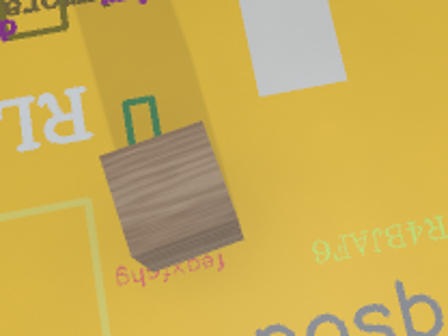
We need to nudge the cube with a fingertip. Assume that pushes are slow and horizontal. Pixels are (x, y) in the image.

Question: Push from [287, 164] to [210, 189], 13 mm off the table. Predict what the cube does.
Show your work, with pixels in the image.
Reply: In the image, it goes mostly left.
The center of mass is at [176, 200].
The push's line passes through the center of mass.
Pushing left, through the center of mass, slides it with almost no turn.
Answer: It slides along with almost no turn.
